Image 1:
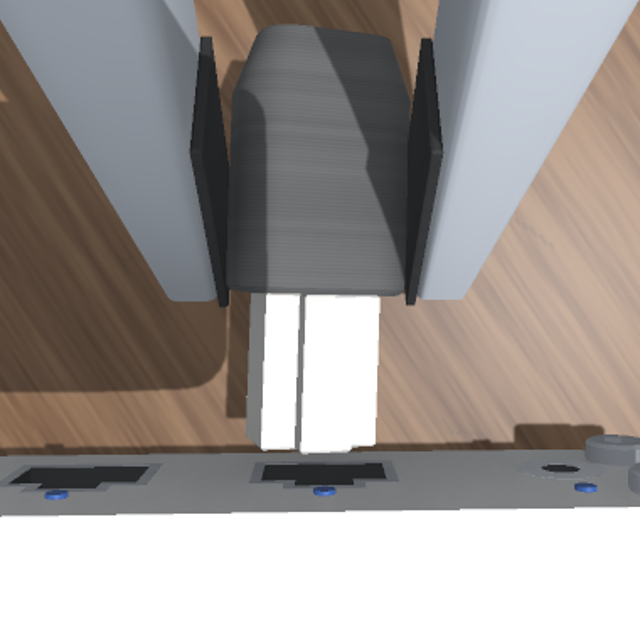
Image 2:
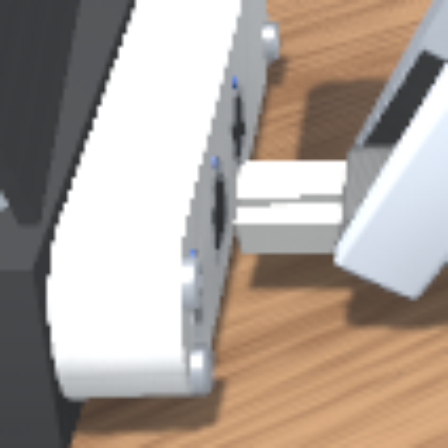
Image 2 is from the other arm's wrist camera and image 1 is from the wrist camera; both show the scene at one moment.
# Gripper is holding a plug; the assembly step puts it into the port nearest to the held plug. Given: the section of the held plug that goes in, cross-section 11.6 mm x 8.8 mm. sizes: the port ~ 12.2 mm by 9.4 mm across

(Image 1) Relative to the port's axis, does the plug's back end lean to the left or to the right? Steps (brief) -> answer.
Tip at [309, 442]
30 mm back along its center line: [319, 144]
If it were straight, that would be at [309, 144]
The difference has a component of 10.7 px to the right
At about 9.87 px/mm, that's 10.7 / 9.87 = 1.1 mm
Its back end leans asin(1.1 / 30) = 2° that way, so its tip points to the left
So: Right
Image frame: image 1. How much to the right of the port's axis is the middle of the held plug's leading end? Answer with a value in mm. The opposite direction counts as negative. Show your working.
Tip at [309, 442], port at [323, 471]
Gap along the axis ≈ 3.0 mm
Pushed straight in, it lands at [309, 471]
Its miss has a component of 14.4 px to the left
Scale that way ≈ 9.96 px/mm
Offset = 14.4 / 9.96 = 1.4 mm
So: -1.4
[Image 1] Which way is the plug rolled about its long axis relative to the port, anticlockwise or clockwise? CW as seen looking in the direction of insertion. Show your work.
Across its tip, its midline runs from [252, 444] to [363, 440]
Matched to the port, that would run from [251, 440] to [367, 443]
So it's rolled about 17° anticlockwise
So: Anticlockwise
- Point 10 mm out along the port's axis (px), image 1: [323, 372]
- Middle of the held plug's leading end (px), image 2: [242, 208]
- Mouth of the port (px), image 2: [220, 214]
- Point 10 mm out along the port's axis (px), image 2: [290, 212]
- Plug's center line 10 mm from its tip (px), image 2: [312, 207]
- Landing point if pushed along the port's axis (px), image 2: [221, 208]
